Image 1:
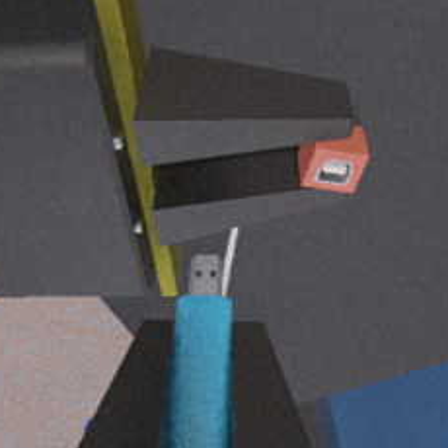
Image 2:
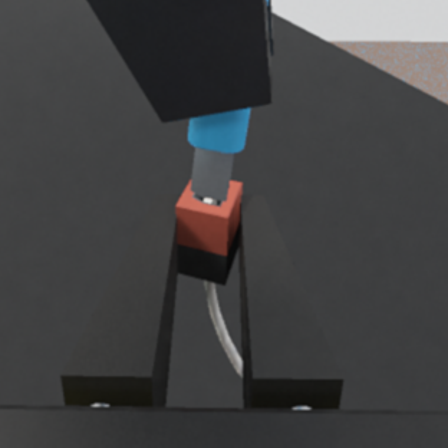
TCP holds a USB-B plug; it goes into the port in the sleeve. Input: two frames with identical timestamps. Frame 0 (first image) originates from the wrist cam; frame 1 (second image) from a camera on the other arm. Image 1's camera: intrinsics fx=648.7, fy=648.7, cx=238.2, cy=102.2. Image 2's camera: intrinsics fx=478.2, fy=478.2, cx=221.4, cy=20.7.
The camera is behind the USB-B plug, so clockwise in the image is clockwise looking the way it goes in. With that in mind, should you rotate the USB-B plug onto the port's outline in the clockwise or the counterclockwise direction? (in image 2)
Rotate it in the clockwise direction.
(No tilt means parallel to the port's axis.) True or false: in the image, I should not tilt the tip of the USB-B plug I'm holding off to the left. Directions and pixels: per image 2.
True
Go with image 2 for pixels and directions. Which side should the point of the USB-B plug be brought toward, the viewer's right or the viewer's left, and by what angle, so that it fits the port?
The viewer's right, 5.4°
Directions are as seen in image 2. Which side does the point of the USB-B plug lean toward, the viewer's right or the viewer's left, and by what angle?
The viewer's left, 5.4°
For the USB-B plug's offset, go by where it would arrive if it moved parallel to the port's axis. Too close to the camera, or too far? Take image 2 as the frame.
Too close.
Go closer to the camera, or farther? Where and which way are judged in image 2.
Farther.
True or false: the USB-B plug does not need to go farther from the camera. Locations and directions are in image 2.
False
